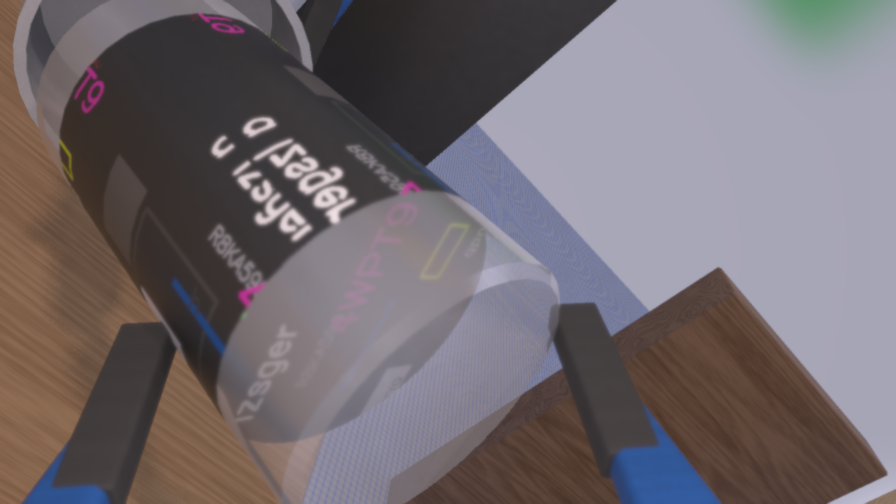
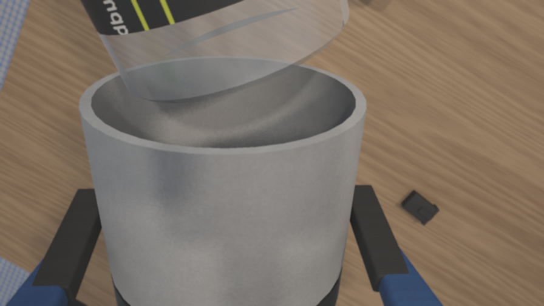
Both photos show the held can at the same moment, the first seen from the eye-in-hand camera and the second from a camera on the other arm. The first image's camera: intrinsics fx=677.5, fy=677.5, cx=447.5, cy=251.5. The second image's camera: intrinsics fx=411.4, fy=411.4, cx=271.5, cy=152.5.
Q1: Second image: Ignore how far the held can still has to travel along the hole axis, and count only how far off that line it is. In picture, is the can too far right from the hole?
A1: Yes

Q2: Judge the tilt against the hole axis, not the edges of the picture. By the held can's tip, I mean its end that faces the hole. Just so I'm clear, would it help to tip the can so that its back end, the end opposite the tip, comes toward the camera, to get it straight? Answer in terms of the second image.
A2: No

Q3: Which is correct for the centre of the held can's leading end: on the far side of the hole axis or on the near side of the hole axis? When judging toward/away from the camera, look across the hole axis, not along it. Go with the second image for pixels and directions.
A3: Far side

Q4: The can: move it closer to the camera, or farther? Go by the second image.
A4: Closer

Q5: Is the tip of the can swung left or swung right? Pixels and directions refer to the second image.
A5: It's swung right.

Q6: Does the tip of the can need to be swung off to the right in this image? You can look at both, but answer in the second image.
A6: No.
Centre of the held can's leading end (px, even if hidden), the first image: [164, 101]
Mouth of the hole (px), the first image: [175, 79]
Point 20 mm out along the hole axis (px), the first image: [181, 110]
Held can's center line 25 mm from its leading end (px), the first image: [206, 147]
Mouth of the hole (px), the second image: [227, 90]
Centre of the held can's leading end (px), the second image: [237, 48]
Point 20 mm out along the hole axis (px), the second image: [226, 17]
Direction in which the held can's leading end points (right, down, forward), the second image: [0.29, 0.80, 0.53]
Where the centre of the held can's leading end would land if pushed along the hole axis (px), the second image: [237, 87]
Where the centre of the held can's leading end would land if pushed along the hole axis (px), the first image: [161, 83]
